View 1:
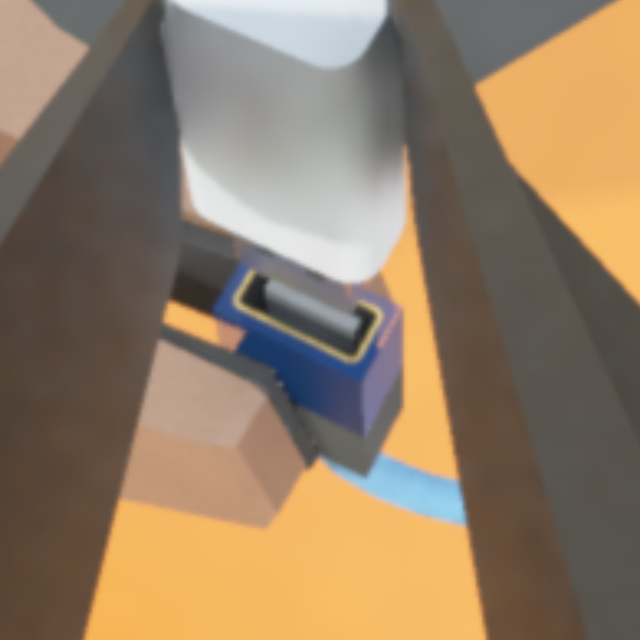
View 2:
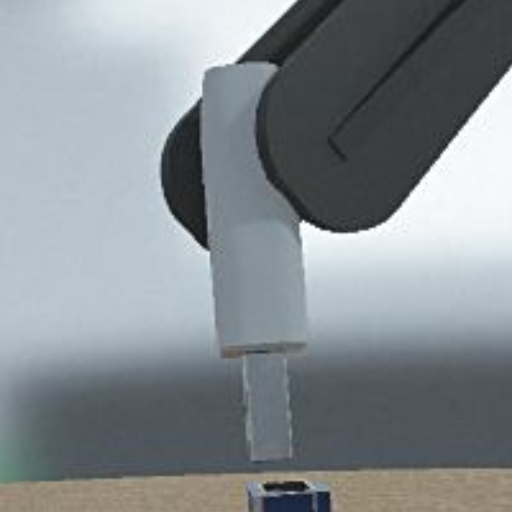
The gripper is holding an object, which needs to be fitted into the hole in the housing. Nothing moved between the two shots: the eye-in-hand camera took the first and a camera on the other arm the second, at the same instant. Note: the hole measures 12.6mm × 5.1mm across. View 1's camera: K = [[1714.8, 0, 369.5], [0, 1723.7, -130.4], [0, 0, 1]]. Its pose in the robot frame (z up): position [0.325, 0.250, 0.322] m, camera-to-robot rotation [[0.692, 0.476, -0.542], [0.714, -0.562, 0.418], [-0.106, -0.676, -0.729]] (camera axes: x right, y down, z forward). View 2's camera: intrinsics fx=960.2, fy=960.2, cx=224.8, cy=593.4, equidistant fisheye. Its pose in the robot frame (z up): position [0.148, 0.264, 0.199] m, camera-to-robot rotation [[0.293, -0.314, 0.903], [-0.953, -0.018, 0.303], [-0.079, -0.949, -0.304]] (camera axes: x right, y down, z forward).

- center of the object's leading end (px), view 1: (304, 270)
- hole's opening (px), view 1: (307, 308)
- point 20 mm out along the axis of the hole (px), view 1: (297, 203)
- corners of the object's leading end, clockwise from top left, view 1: (260, 225), (372, 277), (350, 318), (236, 263)
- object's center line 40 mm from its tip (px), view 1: (280, 24)
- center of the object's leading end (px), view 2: (269, 458)
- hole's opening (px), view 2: (285, 487)
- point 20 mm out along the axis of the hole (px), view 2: (273, 314)
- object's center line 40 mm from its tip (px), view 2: (242, 115)
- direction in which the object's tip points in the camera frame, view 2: [0.08, 0.98, 0.20]
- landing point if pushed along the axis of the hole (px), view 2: (271, 489)
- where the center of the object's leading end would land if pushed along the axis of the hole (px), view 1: (305, 287)

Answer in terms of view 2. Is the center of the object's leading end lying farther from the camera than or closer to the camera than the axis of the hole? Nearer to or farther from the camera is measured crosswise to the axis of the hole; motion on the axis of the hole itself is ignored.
closer

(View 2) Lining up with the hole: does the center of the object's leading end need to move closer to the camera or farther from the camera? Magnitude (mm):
farther, 1.2 mm

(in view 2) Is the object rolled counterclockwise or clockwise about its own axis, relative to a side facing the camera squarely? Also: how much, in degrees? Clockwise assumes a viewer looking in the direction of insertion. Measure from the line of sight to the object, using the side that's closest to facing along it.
counterclockwise, 3°

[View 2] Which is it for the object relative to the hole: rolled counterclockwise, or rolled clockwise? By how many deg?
0°

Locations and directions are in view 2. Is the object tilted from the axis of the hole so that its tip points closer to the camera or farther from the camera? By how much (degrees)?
0°

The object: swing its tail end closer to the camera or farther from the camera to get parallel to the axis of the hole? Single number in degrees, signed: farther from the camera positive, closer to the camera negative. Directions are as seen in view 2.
0

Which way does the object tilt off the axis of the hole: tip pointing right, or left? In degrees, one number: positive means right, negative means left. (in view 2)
0

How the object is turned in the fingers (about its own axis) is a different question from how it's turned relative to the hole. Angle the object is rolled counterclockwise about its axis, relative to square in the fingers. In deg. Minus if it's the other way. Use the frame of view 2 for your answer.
-32

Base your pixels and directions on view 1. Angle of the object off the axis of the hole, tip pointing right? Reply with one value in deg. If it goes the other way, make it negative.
0
